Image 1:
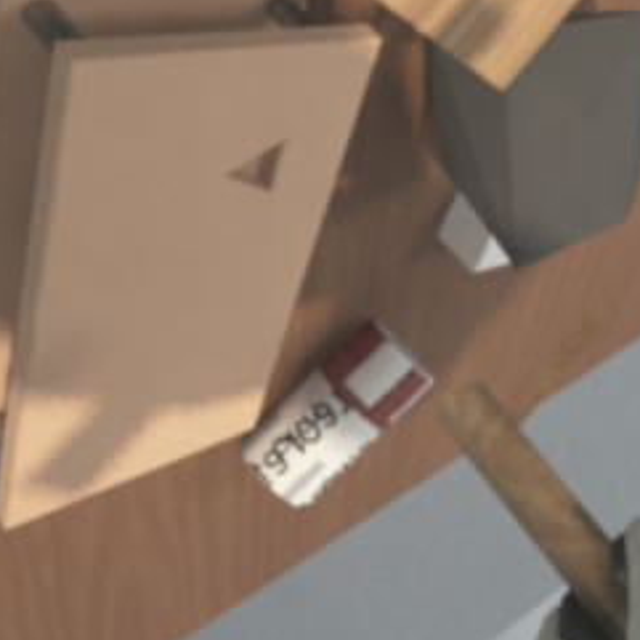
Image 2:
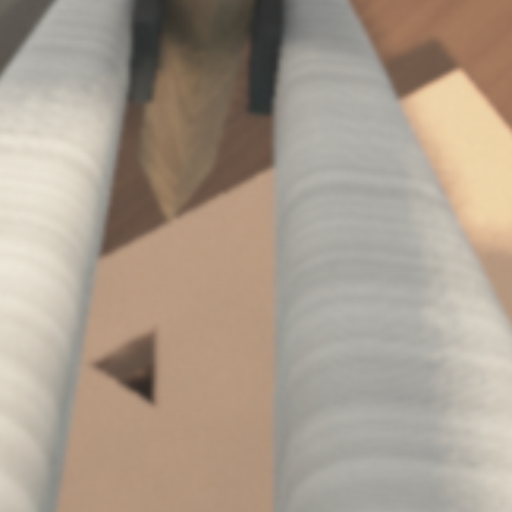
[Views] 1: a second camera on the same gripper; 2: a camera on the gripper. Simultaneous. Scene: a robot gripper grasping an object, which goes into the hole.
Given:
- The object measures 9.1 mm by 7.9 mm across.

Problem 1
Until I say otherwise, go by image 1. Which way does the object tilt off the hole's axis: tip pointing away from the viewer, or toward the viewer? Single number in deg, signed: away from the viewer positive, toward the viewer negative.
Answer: -1.3
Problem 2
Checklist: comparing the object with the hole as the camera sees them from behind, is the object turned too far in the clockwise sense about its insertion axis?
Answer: Yes
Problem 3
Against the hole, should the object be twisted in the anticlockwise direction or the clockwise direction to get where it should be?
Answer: anticlockwise
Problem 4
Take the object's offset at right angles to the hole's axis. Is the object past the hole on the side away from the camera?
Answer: Yes
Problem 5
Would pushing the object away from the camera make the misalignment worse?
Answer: Yes
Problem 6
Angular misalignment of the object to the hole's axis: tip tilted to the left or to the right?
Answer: Right
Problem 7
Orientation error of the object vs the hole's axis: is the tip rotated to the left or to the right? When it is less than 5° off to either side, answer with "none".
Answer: none
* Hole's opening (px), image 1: (261, 170)
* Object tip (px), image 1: (452, 398)
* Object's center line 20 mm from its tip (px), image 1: (532, 499)
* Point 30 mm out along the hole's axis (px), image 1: (371, 290)
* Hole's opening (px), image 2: (134, 365)
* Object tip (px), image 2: (173, 181)
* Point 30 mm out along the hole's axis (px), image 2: (133, 300)
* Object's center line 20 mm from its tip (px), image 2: (189, 105)
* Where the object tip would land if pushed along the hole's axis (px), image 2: (166, 309)
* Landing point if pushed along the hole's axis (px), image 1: (275, 204)
